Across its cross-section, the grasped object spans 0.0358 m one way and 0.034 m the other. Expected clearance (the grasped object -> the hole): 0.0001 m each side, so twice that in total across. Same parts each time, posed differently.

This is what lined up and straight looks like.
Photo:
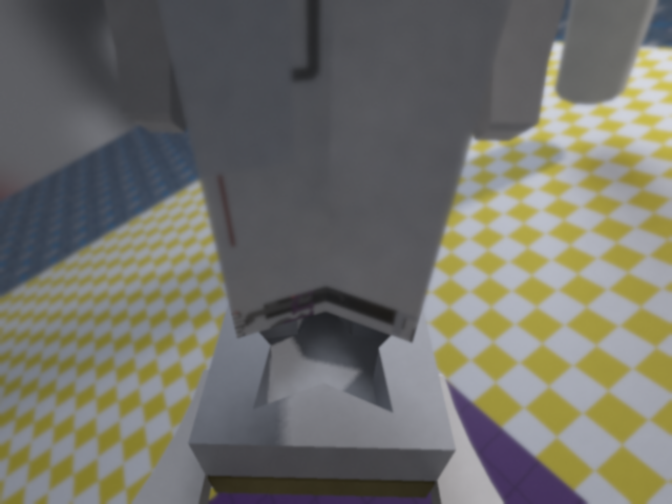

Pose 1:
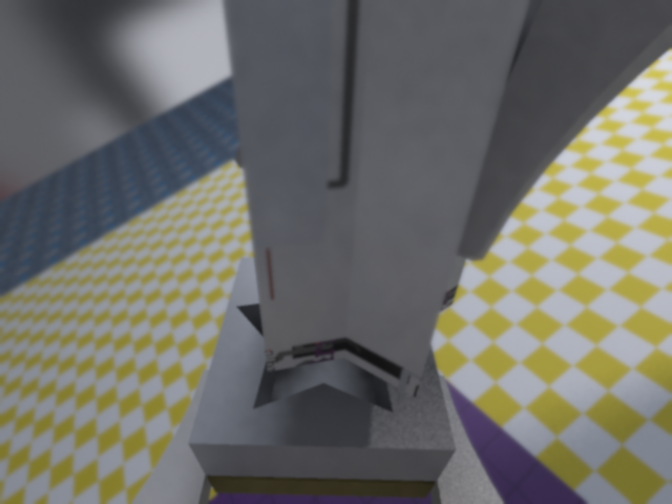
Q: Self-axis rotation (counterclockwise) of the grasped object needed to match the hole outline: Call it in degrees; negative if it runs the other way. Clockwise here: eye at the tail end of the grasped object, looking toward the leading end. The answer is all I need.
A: +10

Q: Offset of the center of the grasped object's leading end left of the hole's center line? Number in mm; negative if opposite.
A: -5

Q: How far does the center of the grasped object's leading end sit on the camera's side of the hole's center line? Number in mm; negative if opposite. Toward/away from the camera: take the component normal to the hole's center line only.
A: 0

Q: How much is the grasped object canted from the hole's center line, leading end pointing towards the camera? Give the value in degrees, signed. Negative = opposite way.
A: +5

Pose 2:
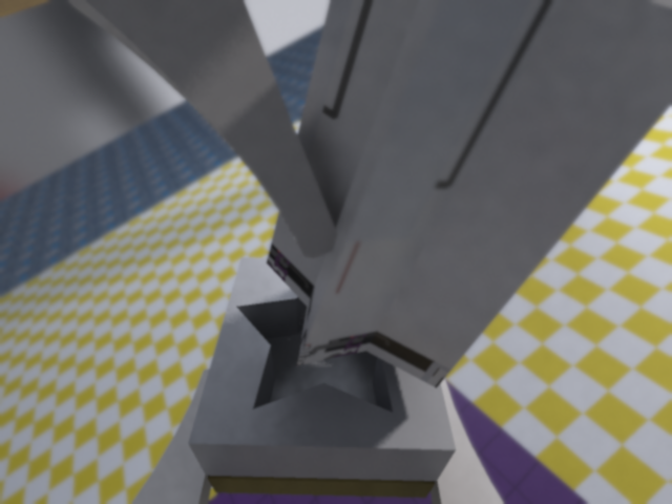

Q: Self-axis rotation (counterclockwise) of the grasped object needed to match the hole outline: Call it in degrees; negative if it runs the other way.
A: -1

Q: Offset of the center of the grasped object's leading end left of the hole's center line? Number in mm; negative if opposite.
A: -6

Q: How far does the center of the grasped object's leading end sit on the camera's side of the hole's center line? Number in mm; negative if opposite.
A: -2

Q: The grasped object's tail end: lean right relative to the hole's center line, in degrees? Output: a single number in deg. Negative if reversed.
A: +15

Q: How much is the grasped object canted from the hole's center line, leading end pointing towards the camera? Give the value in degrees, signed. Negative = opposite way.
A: +5
